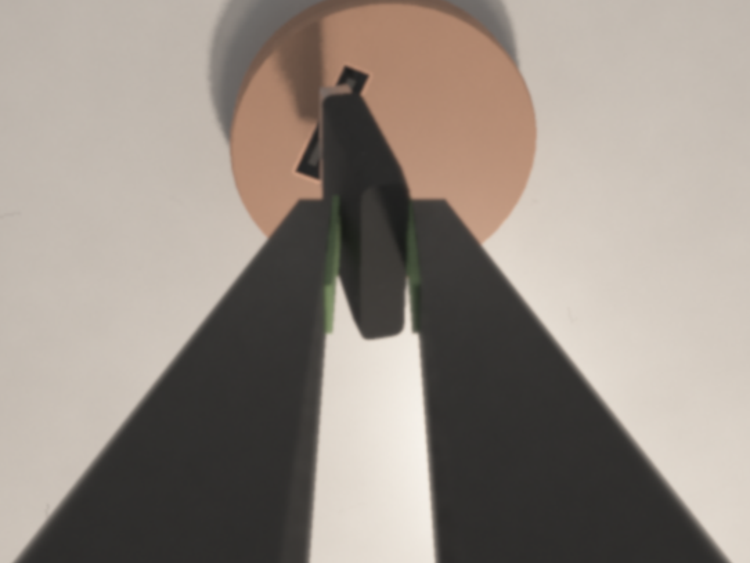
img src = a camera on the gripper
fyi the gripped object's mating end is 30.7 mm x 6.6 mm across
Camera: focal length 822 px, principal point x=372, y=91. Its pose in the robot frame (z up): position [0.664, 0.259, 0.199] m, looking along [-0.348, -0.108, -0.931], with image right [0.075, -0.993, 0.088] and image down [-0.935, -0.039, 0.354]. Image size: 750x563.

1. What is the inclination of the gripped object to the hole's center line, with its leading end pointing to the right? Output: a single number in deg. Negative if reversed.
-9
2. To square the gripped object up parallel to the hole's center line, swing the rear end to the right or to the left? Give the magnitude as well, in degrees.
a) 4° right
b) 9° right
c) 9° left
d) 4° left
c
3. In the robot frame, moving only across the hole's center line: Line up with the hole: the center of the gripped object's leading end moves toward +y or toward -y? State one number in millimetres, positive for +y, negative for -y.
0.0
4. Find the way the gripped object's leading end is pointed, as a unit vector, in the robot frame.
[0.07, 0.16, -0.98]
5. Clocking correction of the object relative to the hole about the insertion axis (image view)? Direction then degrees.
CW 25 deg
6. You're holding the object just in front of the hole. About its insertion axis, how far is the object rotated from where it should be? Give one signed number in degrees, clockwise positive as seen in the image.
-25°
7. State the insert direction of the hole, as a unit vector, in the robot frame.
[0.00, 0.00, -1.00]
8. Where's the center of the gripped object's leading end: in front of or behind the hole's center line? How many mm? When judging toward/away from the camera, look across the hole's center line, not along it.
0.1 mm in front
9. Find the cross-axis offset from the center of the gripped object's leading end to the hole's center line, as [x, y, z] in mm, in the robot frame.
[-0.1, 0.0, 0.0]
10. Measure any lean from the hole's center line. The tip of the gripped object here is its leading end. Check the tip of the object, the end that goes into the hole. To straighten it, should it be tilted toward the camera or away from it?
Away from it
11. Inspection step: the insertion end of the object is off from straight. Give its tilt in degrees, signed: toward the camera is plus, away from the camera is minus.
5°
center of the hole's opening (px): x=331, y=124
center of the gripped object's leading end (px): x=333, y=145
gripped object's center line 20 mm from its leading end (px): x=352, y=191
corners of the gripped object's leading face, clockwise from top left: x=319, y=87, x=347, y=84, x=347, y=200, x=320, y=203
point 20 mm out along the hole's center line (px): x=335, y=159
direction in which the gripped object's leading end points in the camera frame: [-0.24, -0.42, 0.88]
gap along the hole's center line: 13.1 mm
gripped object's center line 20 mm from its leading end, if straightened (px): x=338, y=185
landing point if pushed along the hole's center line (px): x=331, y=123
